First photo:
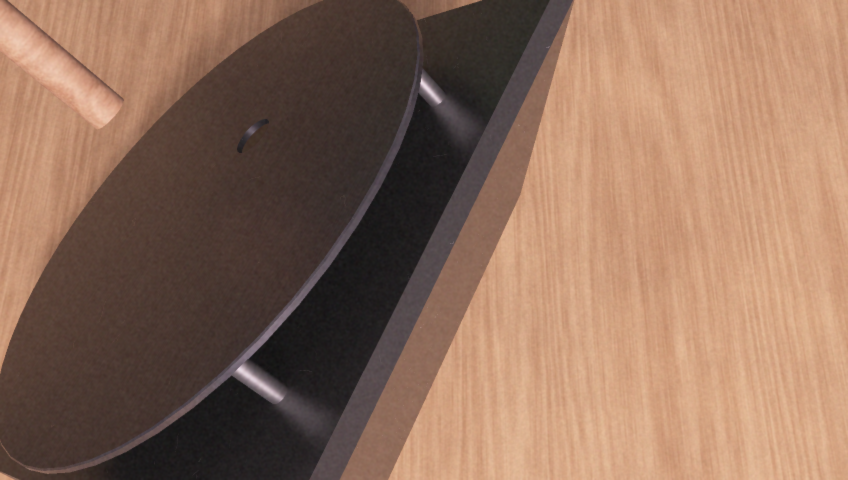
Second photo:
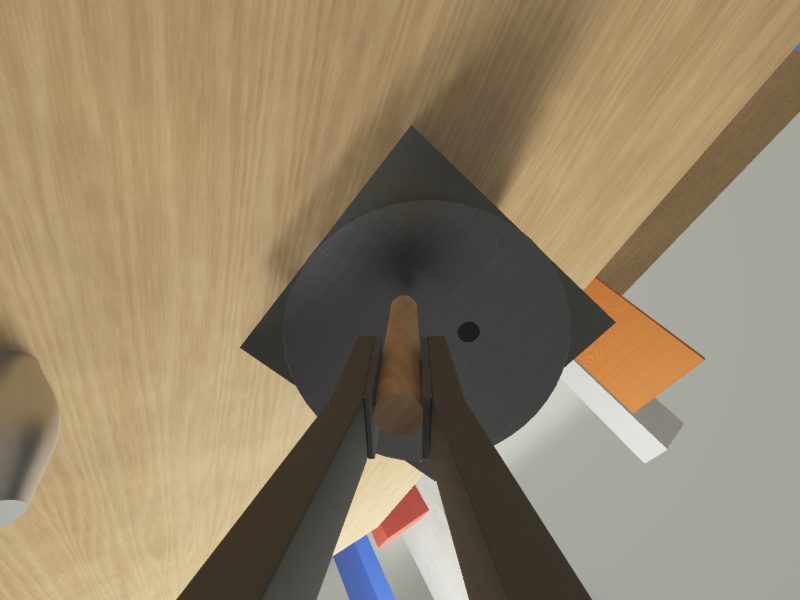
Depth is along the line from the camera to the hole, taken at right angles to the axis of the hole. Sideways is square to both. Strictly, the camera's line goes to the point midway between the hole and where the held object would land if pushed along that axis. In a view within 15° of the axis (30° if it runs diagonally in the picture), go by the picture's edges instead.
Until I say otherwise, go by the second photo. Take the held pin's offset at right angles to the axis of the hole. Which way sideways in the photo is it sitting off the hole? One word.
left
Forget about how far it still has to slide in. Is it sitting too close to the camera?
Yes
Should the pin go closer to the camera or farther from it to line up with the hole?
Farther
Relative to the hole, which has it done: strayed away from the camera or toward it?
toward
